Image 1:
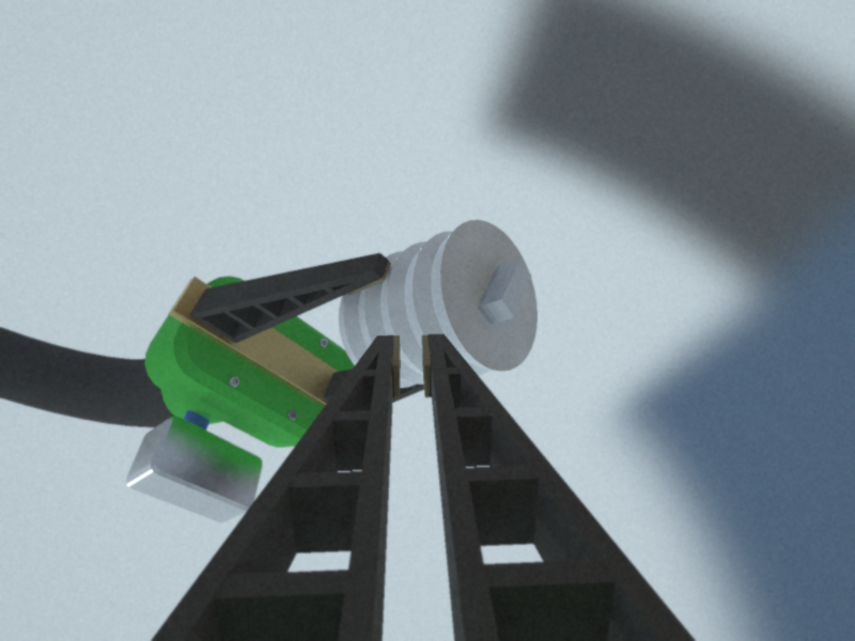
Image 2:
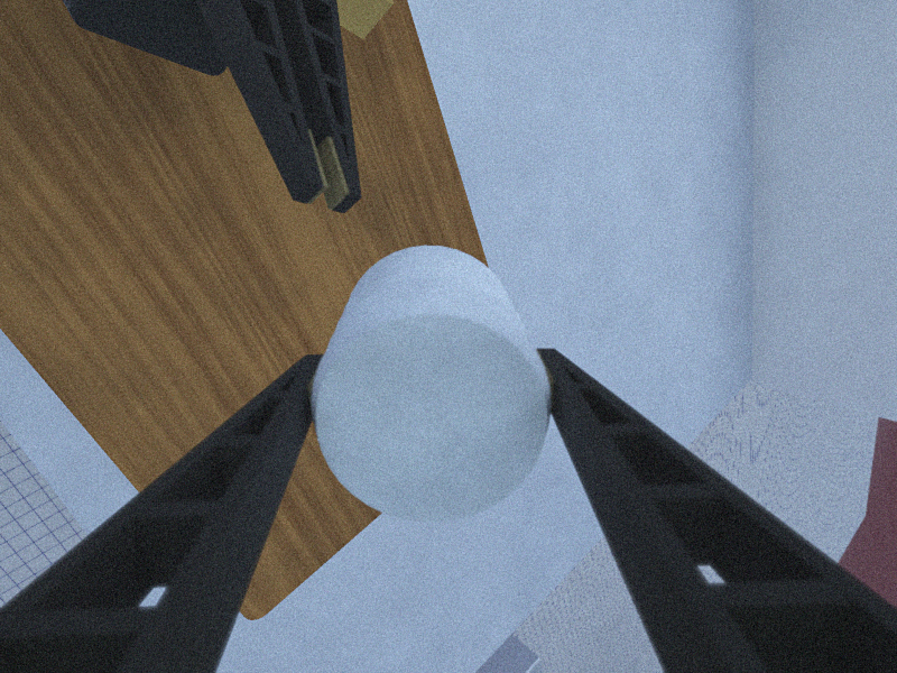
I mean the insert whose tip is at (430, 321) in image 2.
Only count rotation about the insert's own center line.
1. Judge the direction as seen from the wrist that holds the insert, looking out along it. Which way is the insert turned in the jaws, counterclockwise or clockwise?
counterclockwise

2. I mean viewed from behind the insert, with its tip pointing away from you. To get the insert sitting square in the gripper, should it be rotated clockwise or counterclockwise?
clockwise

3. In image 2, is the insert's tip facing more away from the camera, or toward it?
away

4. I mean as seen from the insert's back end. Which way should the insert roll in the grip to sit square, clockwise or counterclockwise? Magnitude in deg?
clockwise, 12 degrees
